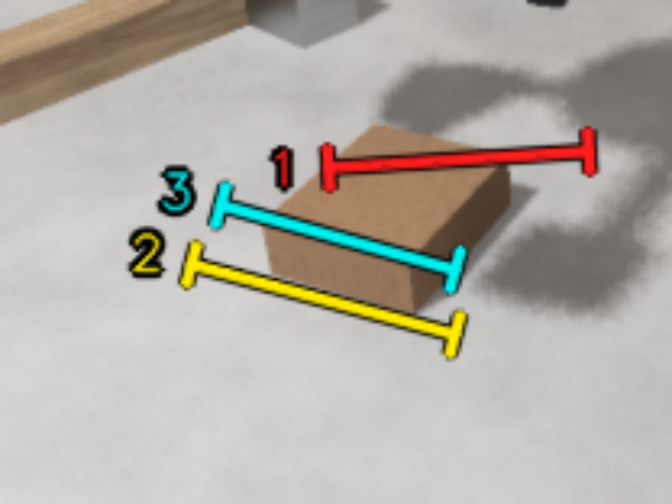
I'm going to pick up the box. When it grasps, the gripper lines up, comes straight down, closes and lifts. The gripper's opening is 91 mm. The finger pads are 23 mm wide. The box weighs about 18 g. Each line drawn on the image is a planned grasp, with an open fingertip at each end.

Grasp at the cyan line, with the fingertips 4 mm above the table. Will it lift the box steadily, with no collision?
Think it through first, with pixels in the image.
Open fingertips: (220, 205) and (455, 270)
Way in: clear.
The fingers overlap it by 16 mm from their tips.
Width at the pads: 52 mm
Once gripped, the pads press on it head-on.
Weight: about 18 g
Center of mass: (392, 213), 12 mm horizontally from the middle of where it's gripped
The pads can hold that.
Answer: Yes.
